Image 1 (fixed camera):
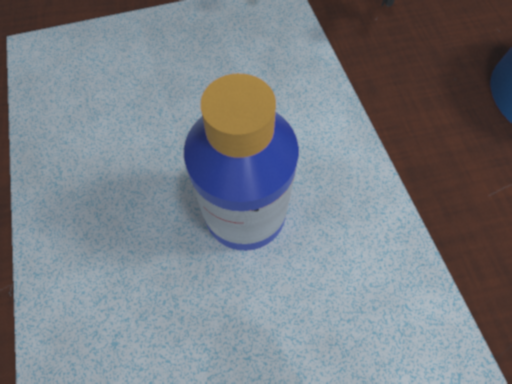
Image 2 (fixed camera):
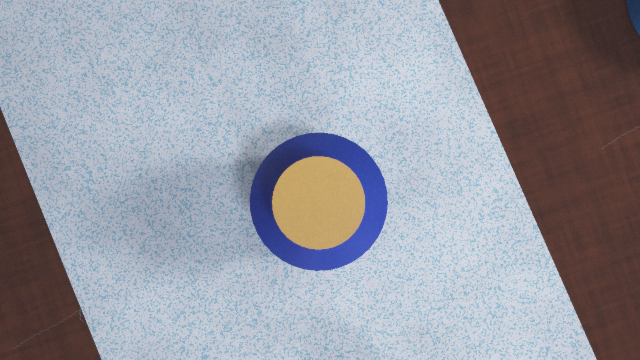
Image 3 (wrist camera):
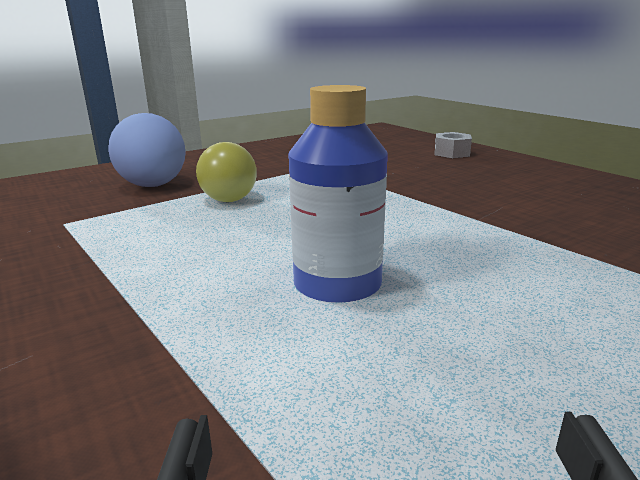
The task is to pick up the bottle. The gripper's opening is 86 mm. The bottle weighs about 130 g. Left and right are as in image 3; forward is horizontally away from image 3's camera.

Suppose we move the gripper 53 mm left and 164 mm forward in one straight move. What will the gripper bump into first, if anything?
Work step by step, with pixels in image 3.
Path of the gripper's tip: (384, 432) to (253, 206)
Height above the table: 46 mm to 46 mm
After 145 mm, a finger hits the bottle at (349, 212).
Answer: The bottle

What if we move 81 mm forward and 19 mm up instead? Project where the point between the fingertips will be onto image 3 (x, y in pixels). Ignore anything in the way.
(361, 233)
